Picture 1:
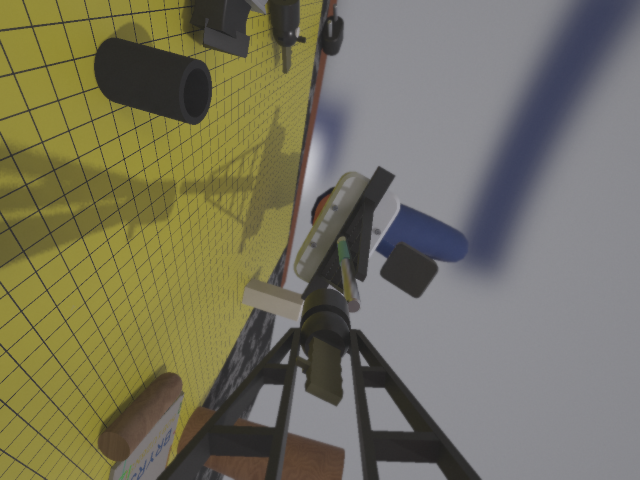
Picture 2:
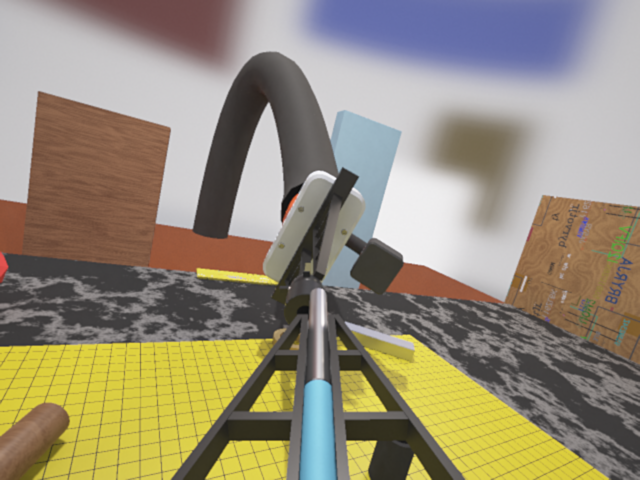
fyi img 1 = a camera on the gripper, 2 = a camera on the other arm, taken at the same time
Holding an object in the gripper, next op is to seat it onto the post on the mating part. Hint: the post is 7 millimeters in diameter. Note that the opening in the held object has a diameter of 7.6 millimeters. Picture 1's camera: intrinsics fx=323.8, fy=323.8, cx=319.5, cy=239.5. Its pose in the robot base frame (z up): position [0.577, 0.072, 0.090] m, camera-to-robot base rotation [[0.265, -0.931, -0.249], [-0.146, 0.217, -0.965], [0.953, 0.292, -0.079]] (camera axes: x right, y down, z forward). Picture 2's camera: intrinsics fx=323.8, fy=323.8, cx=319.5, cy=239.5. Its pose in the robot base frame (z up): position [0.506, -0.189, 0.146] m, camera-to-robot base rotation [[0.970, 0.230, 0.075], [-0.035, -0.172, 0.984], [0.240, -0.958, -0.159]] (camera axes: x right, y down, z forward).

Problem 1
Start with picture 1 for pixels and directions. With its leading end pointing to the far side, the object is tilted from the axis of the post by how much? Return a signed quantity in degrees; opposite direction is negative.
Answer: 0

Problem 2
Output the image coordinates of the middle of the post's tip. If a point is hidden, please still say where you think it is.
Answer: (353, 306)

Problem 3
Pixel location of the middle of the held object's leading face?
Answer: (325, 309)

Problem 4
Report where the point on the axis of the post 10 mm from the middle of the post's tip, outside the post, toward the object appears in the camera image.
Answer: (355, 317)

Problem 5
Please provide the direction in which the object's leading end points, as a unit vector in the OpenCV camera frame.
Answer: [0.03, -0.25, 0.97]

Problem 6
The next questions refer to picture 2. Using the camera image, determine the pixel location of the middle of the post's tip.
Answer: (318, 294)

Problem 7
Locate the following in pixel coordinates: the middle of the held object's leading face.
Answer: (305, 313)

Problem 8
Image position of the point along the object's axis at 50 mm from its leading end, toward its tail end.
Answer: (308, 270)

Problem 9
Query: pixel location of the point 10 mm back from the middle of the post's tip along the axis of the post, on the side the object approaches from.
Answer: (318, 285)

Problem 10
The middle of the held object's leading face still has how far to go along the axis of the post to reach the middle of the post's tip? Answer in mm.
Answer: 2.5 mm

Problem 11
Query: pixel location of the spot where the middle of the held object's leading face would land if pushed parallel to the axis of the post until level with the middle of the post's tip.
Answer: (304, 315)

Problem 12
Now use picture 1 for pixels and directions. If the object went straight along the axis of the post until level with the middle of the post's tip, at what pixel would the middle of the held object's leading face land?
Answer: (325, 306)
